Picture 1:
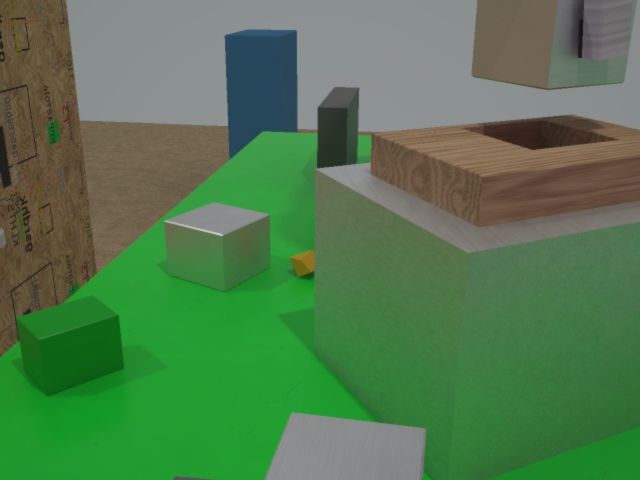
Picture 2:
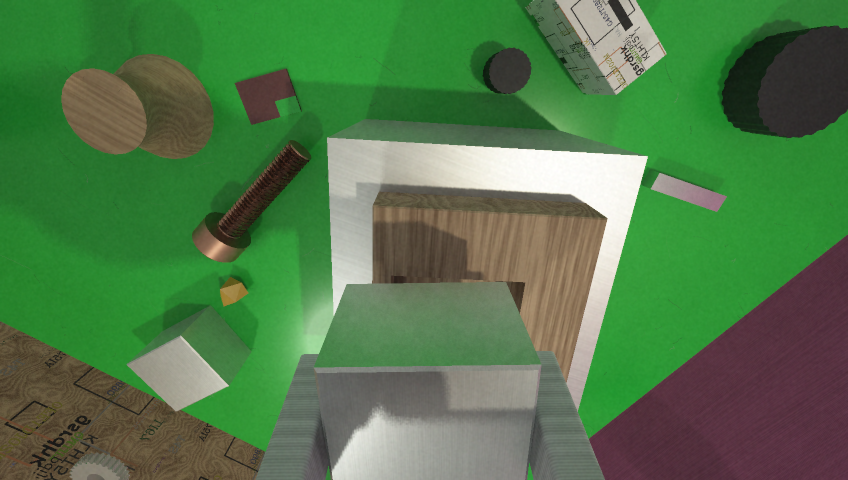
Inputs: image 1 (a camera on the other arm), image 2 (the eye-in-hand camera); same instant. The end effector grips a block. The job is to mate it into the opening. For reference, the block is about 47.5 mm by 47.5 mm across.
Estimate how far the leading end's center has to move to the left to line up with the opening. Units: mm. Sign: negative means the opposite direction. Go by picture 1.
1
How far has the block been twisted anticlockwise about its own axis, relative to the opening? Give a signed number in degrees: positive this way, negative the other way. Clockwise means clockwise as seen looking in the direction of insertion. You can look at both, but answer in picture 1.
4
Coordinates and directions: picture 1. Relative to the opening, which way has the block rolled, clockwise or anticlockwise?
Anticlockwise
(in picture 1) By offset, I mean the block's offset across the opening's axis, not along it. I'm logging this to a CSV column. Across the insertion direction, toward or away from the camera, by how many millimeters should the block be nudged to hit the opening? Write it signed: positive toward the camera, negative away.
15
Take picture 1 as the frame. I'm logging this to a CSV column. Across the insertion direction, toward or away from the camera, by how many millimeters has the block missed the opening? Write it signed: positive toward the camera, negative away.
-15
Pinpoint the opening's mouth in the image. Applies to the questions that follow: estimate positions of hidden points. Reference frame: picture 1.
(538, 133)
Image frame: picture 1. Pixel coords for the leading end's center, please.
(545, 80)
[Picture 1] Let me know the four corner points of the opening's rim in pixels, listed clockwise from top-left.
(460, 128), (542, 120), (621, 139), (532, 150)
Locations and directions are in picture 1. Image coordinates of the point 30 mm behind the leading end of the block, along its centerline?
(553, 11)
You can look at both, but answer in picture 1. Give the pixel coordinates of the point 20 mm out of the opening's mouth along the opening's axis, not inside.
(543, 88)
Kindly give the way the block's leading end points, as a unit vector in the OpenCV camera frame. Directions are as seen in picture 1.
[-0.01, 0.94, 0.35]
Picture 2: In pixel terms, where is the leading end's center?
(427, 346)
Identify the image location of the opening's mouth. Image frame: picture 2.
(452, 335)
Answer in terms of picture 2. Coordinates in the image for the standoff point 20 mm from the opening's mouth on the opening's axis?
(457, 370)
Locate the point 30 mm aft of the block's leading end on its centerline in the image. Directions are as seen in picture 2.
(428, 423)
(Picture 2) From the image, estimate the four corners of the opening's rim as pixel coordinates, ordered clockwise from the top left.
(391, 275), (525, 282), (506, 387), (388, 382)
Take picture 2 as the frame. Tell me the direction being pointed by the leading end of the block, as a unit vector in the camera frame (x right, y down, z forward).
[0.00, -0.37, 0.93]
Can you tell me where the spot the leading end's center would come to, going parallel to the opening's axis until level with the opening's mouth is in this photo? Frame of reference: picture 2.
(426, 310)
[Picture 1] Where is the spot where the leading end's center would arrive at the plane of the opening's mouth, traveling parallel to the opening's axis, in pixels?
(539, 127)
